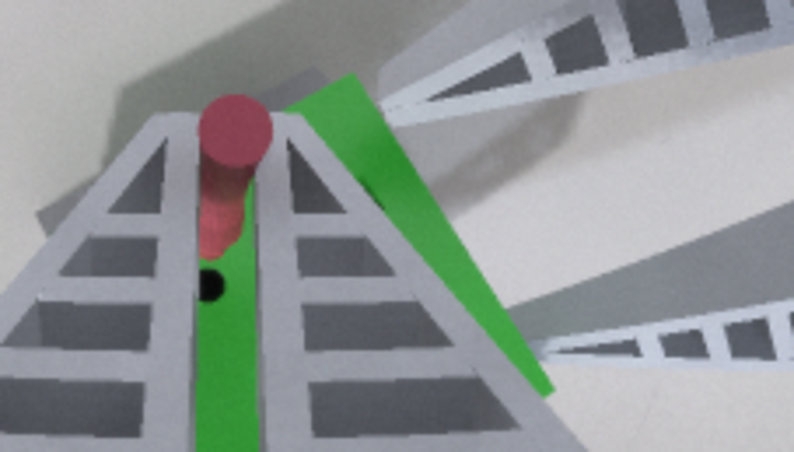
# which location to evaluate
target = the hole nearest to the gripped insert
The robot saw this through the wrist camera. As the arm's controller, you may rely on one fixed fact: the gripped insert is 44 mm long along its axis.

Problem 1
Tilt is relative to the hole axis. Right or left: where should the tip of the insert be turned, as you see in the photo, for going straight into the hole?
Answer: right

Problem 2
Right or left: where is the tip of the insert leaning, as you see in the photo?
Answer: left

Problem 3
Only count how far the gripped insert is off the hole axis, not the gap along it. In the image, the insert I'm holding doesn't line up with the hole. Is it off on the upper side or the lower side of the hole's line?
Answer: upper
